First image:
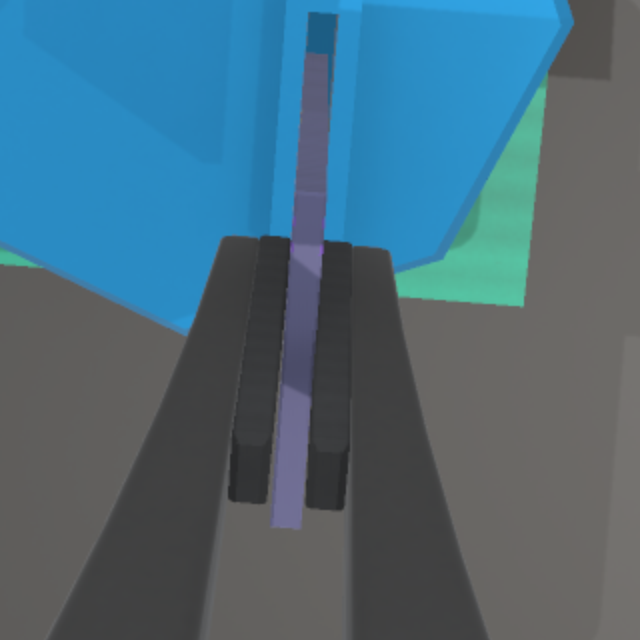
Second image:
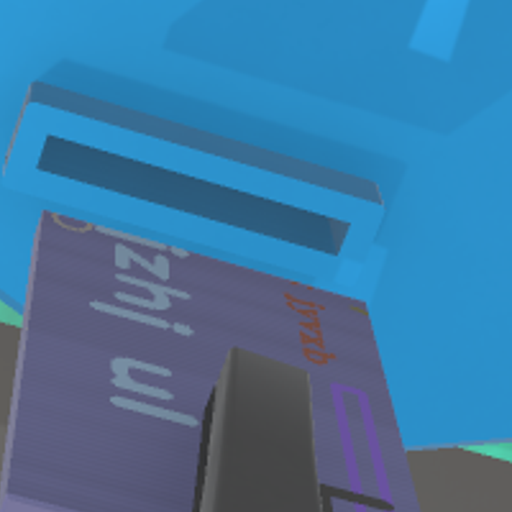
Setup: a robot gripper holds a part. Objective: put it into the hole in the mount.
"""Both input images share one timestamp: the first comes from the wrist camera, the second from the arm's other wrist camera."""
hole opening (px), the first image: (314, 132)
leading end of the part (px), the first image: (306, 179)
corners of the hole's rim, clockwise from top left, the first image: (308, 11), (338, 14), (320, 249), (290, 247)
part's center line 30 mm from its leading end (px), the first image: (298, 349)
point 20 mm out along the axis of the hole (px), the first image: (309, 213)
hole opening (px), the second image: (195, 196)
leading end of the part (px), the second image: (202, 267)
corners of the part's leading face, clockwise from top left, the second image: (43, 208), (365, 300), (355, 325), (34, 234)
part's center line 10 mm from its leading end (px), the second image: (207, 342)
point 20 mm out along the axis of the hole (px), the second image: (205, 328)
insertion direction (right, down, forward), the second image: [-0.06, -0.30, 0.95]
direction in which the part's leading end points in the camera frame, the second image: [-0.06, -0.30, 0.95]
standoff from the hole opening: 12 mm
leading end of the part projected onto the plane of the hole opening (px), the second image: (196, 191)
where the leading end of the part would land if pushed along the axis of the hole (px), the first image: (310, 132)

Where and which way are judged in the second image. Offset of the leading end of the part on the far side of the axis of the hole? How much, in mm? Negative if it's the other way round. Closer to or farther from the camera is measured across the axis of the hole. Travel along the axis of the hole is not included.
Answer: 0

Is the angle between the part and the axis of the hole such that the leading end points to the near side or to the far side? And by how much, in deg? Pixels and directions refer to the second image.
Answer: near side, 0.4 degrees
